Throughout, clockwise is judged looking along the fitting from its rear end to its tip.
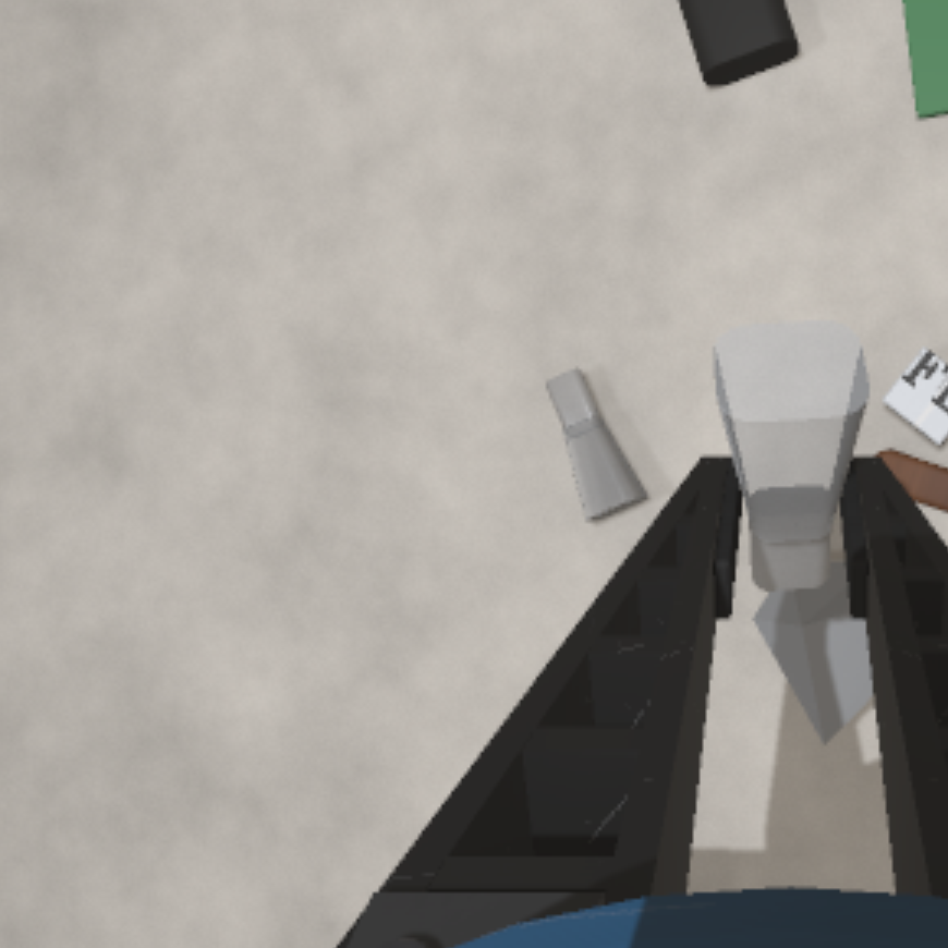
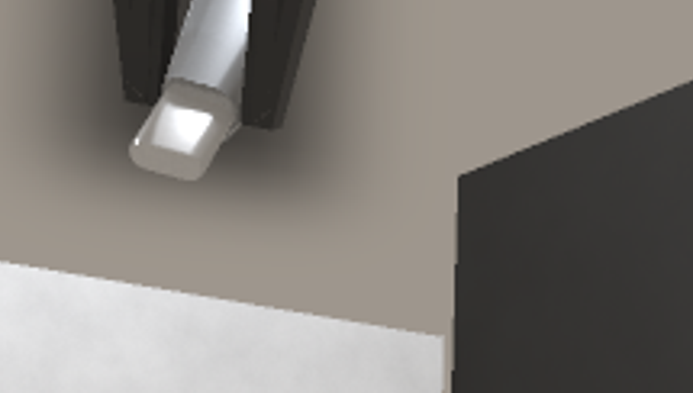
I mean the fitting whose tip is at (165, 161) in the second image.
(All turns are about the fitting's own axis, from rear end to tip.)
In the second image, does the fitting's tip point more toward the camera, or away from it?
Toward
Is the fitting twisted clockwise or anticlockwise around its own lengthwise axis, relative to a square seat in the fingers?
Anticlockwise
